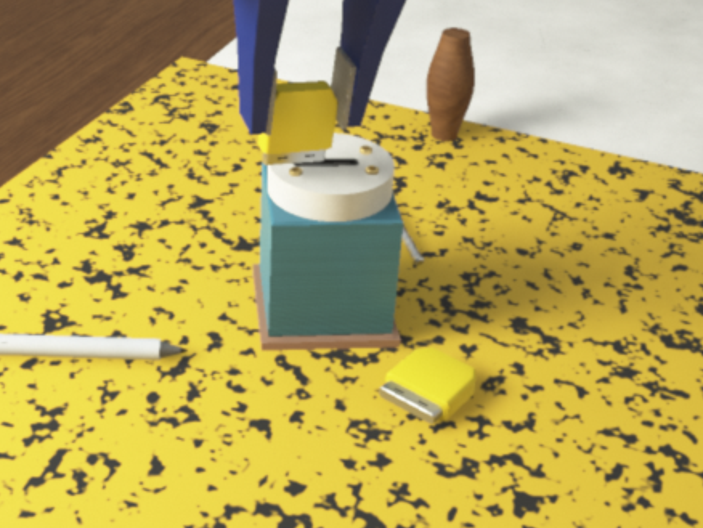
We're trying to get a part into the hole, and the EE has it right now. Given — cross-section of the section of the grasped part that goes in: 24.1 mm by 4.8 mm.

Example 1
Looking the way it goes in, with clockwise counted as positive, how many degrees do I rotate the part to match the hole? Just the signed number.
+13
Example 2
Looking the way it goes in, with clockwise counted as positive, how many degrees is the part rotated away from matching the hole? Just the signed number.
-13
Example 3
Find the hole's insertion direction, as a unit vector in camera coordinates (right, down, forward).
[-0.01, 0.86, 0.51]
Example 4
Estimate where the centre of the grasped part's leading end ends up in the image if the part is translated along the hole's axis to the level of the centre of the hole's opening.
(292, 174)
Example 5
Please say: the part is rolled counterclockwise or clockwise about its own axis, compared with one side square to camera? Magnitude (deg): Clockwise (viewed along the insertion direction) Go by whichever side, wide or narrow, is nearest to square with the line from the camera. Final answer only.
counterclockwise, 22°
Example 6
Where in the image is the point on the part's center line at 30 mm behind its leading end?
(302, 90)
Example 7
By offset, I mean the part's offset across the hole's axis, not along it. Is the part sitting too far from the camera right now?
No
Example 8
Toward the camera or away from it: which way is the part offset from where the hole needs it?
Toward
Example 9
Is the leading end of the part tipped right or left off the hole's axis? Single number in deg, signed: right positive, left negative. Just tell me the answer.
-4
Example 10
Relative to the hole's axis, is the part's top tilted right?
yes
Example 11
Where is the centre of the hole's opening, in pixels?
(325, 162)
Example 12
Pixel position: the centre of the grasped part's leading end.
(293, 160)
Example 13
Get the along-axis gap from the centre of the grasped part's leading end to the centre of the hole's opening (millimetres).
6.2 mm
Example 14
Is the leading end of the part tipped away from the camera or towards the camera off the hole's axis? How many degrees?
away, 3°
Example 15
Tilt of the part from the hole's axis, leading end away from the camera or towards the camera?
away
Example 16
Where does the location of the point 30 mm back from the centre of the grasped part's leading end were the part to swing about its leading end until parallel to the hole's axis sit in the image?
(296, 87)
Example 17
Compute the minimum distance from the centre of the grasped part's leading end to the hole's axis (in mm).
16.2 mm
